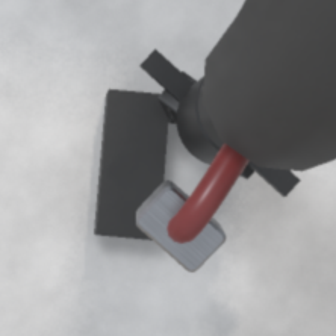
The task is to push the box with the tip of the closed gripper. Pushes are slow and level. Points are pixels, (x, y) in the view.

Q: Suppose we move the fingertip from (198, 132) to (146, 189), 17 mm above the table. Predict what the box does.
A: It slides, and turns clockwise by about 10° (seen from above).
